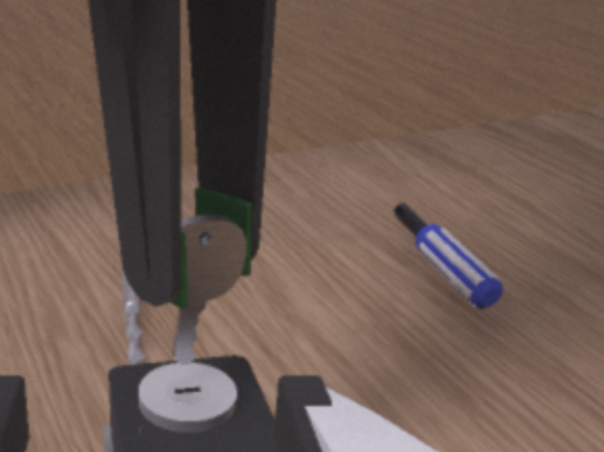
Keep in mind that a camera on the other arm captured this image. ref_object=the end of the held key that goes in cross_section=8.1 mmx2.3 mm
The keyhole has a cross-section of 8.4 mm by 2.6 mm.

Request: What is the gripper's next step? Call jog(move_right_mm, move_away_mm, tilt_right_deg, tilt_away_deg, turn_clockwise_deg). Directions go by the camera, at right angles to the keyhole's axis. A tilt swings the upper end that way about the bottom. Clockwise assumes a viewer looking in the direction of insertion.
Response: jog(1.2, -5.0, -5, 4, 7)
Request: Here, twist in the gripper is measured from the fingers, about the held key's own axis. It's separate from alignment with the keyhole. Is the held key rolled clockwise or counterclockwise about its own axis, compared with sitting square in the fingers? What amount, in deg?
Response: Unclear from this view: probably between 37 deg clockwise and 5 deg clockwise. I'd look again from closer, or from another side.
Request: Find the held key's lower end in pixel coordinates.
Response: [184, 362]
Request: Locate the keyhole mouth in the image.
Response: [187, 390]
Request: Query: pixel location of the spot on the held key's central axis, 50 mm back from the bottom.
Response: [205, 220]
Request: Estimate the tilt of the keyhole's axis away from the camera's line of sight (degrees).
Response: 53 deg
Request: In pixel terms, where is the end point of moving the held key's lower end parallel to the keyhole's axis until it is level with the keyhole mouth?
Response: [184, 381]
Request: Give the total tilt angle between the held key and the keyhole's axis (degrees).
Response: 6 deg
